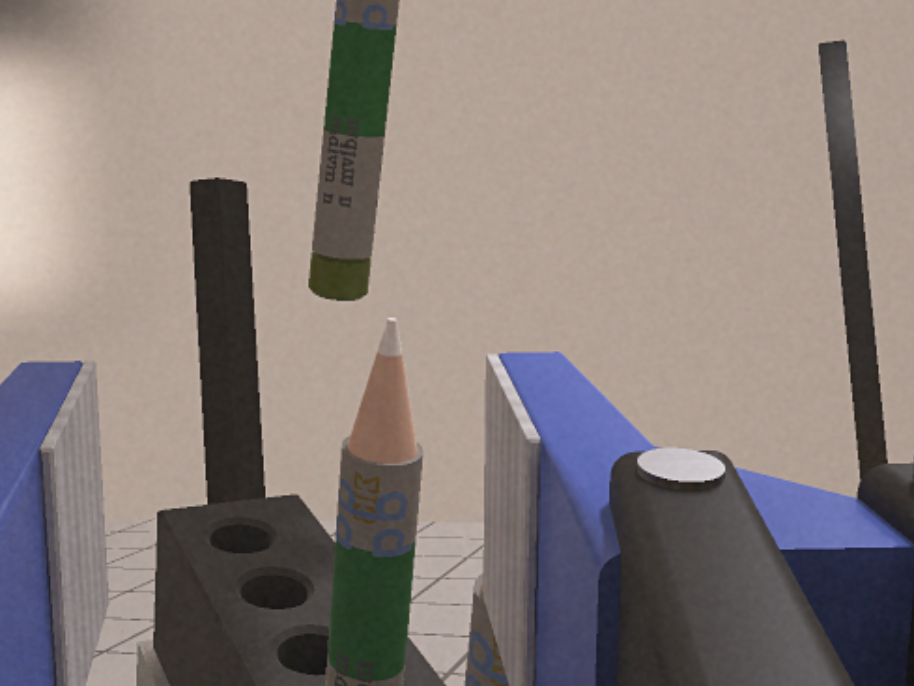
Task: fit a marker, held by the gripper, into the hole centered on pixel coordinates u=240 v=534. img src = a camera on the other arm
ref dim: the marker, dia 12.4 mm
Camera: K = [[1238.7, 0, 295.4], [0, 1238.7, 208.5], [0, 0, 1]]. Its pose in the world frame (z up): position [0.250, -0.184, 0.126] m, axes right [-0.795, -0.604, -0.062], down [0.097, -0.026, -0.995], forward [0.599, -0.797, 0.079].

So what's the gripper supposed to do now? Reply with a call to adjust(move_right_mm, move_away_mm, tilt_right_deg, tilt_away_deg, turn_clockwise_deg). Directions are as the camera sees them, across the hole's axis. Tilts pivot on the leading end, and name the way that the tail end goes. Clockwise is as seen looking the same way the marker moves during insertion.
adjust(-17.1, -11.1, -2, -1, 0)
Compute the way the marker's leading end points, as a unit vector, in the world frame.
[0.29, -0.13, -0.95]
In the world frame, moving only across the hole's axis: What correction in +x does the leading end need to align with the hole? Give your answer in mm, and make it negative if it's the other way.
7.5
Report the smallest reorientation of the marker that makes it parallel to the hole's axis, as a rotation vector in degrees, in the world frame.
[-2, 1, -1]
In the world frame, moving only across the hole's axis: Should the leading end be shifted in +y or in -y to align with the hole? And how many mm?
18.9 mm +y
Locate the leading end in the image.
x=337, y=293
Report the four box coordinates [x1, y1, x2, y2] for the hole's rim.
[209, 519, 272, 550]
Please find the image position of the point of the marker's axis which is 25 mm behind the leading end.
x=349, y=174
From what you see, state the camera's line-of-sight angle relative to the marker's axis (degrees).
74
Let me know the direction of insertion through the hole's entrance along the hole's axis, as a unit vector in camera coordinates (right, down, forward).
[-0.05, 0.97, 0.23]
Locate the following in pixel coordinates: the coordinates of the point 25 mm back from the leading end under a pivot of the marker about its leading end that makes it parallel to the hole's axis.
x=345, y=175
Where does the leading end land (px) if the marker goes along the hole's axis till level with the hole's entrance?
x=323, y=514
